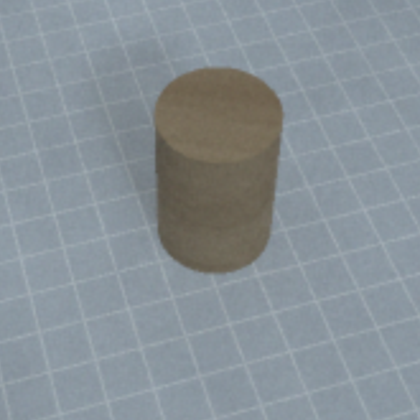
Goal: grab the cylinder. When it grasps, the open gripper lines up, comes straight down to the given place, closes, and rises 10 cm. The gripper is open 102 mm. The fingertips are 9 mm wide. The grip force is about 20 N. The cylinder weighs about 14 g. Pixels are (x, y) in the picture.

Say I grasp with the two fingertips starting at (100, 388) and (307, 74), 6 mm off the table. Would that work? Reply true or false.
true
